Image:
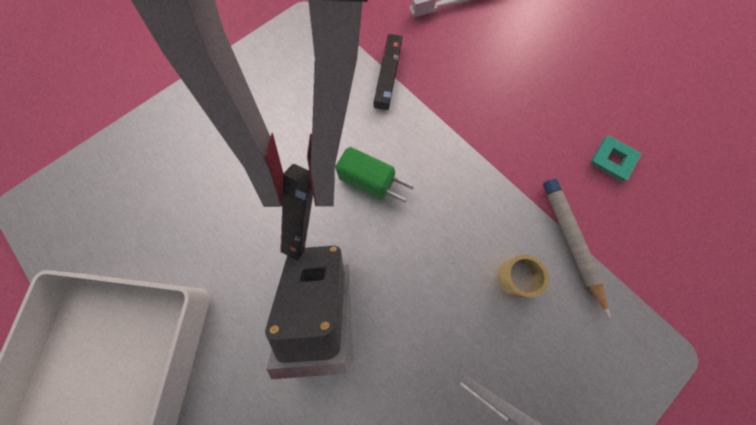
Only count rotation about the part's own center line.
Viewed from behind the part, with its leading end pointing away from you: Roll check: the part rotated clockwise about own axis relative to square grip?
yes
